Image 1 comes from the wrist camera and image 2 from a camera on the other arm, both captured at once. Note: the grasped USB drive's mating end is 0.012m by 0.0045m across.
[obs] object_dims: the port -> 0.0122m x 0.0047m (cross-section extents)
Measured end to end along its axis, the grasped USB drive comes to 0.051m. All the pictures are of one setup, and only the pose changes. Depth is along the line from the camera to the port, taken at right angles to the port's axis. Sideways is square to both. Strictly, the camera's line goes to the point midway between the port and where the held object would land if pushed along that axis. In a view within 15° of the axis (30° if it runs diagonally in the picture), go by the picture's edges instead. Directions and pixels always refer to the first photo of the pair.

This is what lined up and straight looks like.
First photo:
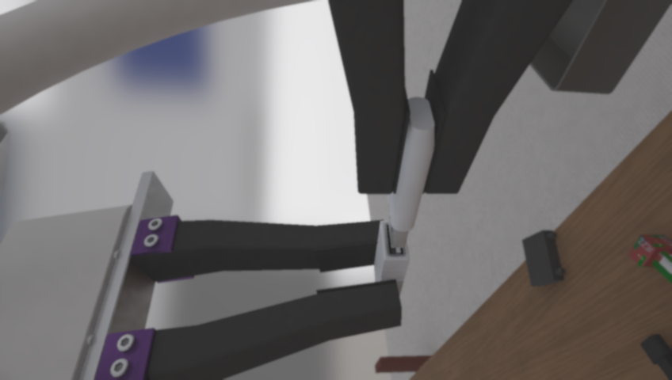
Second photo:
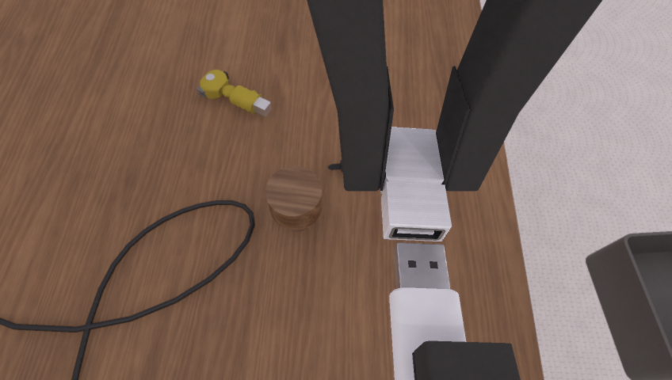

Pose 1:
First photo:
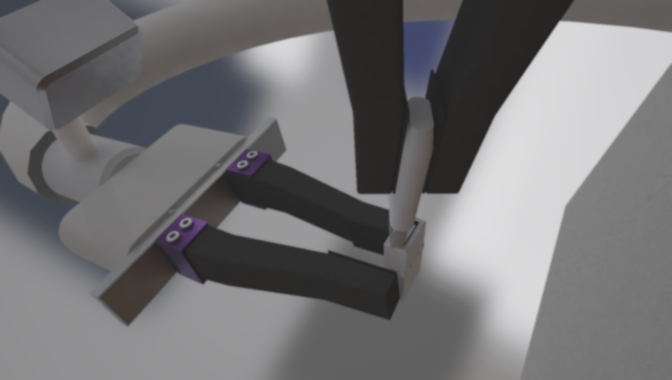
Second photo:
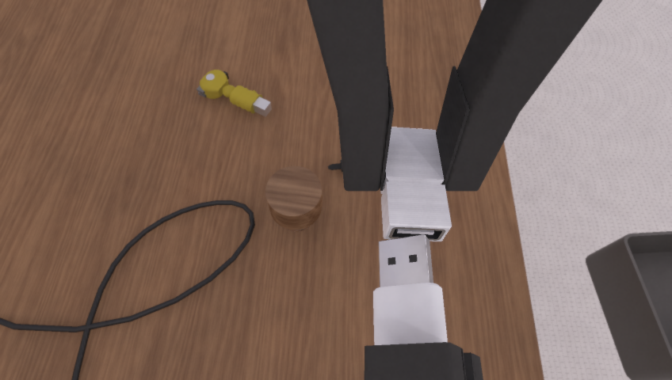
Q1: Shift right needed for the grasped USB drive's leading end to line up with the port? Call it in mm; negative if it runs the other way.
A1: 3.2

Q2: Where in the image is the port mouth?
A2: (405, 231)

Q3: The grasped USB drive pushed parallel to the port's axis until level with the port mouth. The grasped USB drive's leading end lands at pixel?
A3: (395, 238)

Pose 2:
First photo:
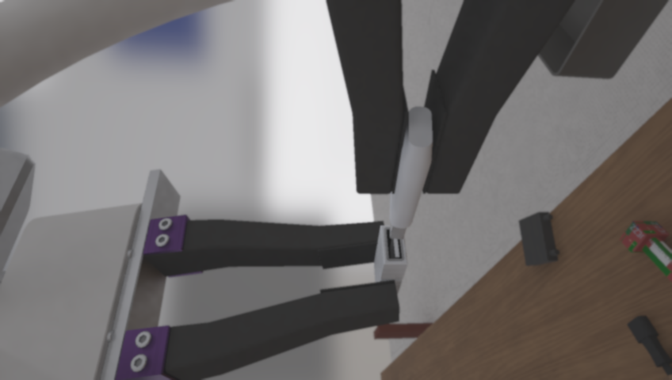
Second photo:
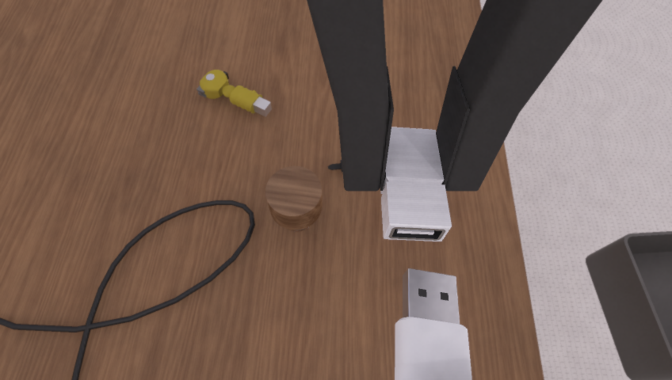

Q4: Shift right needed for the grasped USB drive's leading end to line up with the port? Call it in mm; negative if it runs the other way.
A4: 0.7

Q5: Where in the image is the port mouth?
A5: (393, 243)

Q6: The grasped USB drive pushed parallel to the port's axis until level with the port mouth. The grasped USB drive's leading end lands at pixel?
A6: (392, 239)

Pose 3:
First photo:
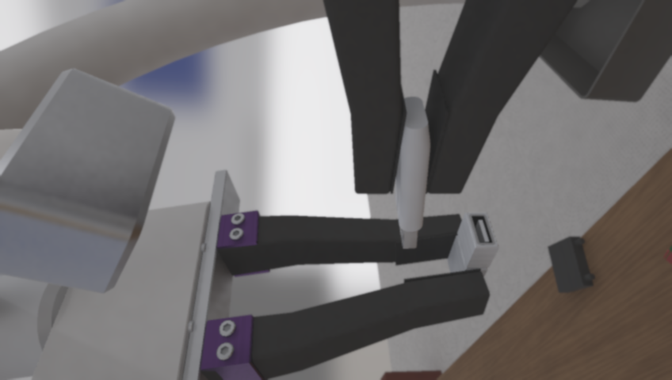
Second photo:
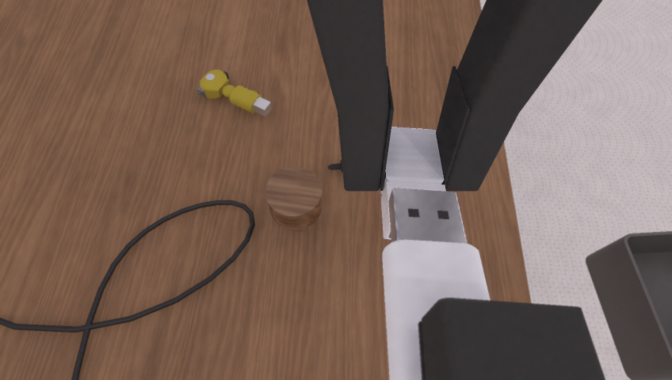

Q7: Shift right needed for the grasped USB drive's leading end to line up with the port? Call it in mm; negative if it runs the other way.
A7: 23.0

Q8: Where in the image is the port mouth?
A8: (481, 229)

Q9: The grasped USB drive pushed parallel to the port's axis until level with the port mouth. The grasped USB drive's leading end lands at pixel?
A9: (404, 245)

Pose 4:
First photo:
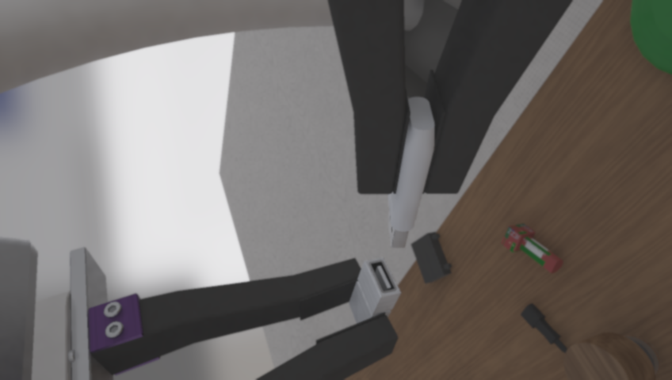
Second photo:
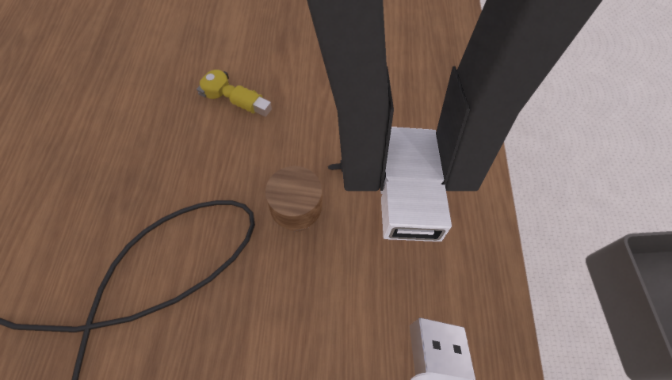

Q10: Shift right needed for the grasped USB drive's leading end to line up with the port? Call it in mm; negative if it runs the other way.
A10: 1.7

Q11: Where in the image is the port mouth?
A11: (382, 276)

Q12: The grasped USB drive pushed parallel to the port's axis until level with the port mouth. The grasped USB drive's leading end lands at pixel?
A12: (379, 271)

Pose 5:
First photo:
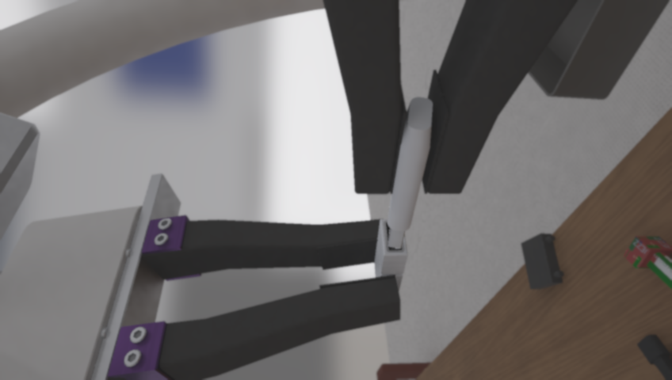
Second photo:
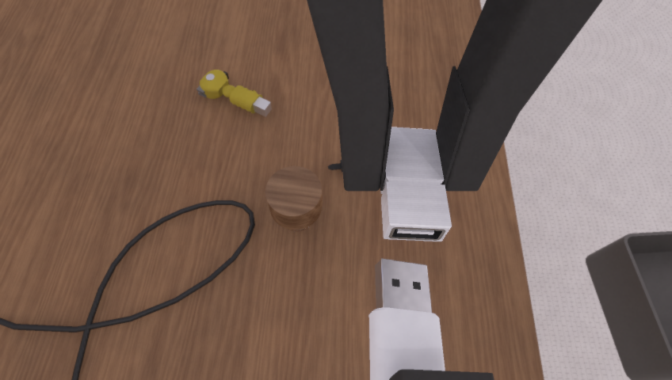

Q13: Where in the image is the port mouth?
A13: (393, 236)

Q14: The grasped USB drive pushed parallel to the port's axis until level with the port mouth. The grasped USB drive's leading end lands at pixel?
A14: (393, 247)
